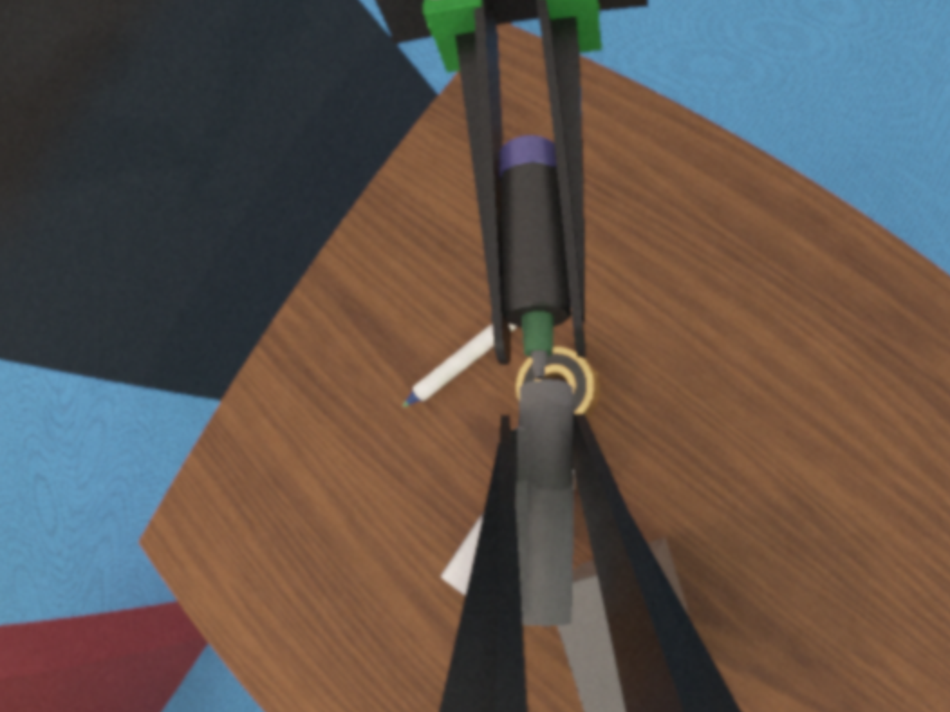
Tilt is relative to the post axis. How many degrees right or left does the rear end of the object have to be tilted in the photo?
2° right.
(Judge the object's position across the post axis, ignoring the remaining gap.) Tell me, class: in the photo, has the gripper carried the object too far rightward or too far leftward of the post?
It has carried it too far rightward.
